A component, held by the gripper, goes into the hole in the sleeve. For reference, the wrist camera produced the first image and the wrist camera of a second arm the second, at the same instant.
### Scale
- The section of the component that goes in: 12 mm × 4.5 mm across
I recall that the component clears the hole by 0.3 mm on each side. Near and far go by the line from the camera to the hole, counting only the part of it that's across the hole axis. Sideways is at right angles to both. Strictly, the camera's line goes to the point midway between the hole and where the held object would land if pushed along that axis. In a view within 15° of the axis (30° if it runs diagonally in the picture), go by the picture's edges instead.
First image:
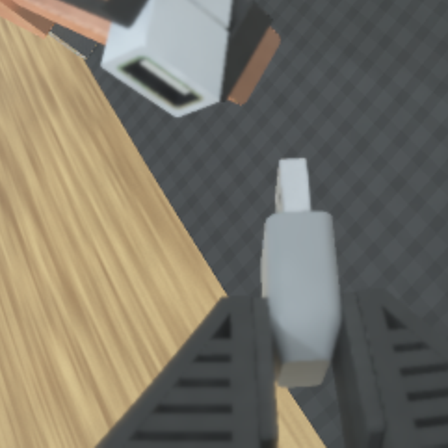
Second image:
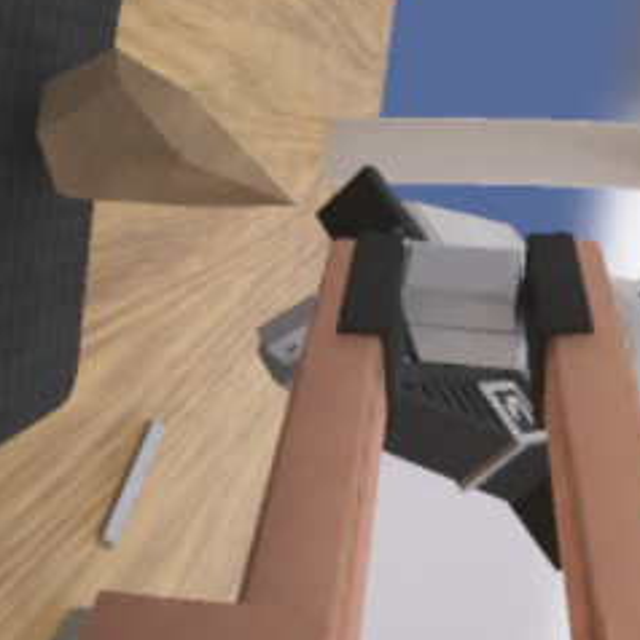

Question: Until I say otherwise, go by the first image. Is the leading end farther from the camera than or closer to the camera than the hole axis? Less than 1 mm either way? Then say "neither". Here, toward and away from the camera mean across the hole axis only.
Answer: Farther

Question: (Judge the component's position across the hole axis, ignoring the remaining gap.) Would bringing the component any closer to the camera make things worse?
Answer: No

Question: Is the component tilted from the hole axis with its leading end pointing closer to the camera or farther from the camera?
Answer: Farther

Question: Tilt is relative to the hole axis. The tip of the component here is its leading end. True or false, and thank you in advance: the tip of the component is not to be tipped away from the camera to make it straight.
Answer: True

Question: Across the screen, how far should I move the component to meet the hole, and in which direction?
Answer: 22.2 mm to the left

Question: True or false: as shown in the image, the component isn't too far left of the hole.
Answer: True

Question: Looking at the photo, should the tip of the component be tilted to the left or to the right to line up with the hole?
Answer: To the right.

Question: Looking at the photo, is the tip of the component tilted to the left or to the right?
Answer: To the left.

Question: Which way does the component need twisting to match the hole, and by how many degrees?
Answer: Counterclockwise, 40.4°

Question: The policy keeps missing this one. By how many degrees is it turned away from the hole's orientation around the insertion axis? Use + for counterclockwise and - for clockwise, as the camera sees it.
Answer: -40.4°

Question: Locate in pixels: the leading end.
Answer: (290, 177)

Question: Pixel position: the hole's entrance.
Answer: (160, 83)

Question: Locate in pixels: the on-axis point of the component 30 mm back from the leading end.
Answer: (301, 340)

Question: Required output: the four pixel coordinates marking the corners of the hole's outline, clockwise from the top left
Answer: (118, 67), (142, 56), (201, 98), (177, 108)

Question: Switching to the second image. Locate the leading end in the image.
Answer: (290, 320)

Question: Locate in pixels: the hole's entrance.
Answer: (473, 339)

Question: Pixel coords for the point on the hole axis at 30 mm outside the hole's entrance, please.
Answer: (488, 405)

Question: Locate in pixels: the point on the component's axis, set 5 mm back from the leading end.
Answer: (297, 329)

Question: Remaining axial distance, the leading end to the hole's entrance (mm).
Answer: 1.6 mm

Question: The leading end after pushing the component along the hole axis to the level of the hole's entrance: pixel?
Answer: (287, 316)

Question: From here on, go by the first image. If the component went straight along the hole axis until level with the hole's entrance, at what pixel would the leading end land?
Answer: (290, 169)
